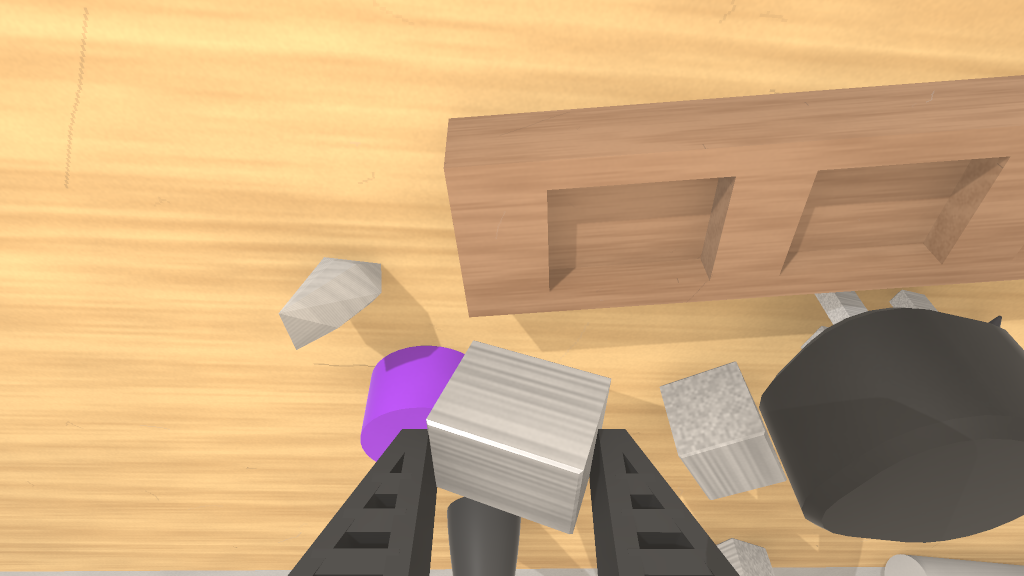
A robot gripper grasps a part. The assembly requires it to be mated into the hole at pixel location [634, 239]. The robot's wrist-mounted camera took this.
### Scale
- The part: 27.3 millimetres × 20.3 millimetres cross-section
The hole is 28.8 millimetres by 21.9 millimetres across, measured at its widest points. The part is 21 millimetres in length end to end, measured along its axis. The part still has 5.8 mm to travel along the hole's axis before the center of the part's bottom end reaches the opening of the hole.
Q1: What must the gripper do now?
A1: Tilt the part's back end 20.9 degrees right and 9.0 degrees to the far side, pivoting on its leading end. Turn it 3.7 degrees counterclockwise, as seen from its back end. Move the part 21.8 mm right and 30.3 mm to the near side. Then slide it straight in.
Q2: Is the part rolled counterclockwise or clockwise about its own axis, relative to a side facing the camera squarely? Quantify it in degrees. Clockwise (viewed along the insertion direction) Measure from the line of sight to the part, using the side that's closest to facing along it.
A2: 12.3 degrees counterclockwise
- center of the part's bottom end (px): [538, 391]
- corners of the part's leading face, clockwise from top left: [477, 341], [608, 377], [597, 440], [479, 403]
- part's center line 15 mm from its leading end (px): [512, 452]
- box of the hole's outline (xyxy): [546, 176, 736, 292]
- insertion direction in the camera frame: [-0.03, -0.69, 0.72]
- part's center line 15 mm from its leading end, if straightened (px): [544, 460]
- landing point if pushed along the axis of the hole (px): [536, 368]
